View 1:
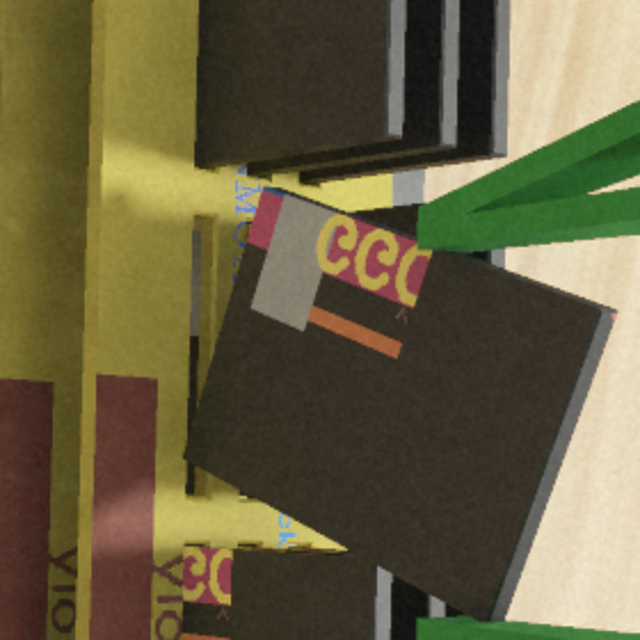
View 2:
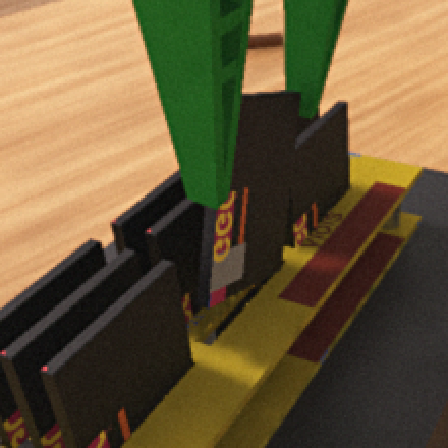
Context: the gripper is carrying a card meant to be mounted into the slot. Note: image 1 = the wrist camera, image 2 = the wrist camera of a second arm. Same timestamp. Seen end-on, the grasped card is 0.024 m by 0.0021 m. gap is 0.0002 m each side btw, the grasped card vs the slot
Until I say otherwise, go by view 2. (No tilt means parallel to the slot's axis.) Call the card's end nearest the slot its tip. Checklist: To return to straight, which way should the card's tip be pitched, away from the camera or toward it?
The tip should be pitched 18° away from the camera.
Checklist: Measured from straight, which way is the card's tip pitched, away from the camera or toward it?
The tip is pitched 18° toward the camera.
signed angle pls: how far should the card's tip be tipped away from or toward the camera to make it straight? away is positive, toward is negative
+18°
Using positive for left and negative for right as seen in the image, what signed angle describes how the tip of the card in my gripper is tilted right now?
12°
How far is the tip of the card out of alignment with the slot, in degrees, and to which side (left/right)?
12 degrees, left
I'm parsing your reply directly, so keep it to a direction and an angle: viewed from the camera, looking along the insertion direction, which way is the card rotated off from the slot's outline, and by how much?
counterclockwise 2°
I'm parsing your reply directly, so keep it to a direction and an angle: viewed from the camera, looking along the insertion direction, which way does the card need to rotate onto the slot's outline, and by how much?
clockwise 2°
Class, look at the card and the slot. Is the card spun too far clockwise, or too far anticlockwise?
anticlockwise
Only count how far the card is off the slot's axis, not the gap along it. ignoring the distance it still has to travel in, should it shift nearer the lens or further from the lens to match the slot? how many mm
further from the lens, 2.9 mm
